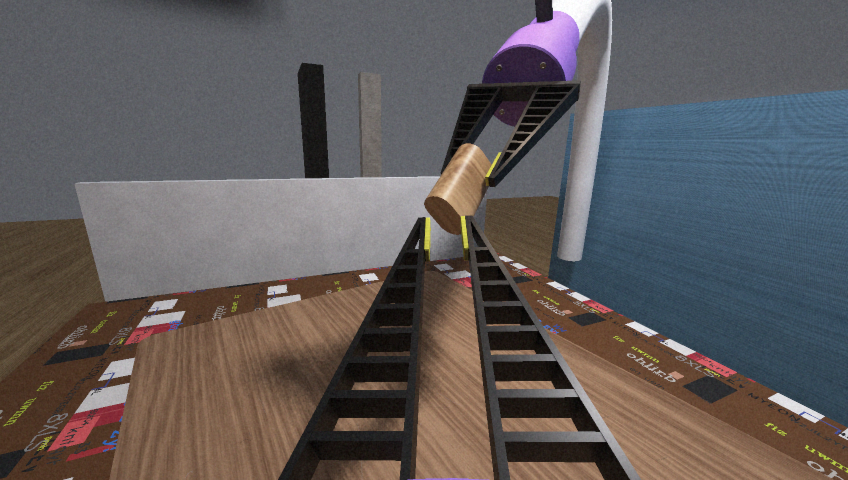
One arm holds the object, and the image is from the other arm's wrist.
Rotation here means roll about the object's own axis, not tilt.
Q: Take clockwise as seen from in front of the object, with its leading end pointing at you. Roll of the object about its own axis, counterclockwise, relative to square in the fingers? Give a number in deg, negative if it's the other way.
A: 27.6

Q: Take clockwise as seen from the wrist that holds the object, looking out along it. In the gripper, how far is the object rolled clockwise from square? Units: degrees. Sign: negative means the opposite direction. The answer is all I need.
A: 27.6
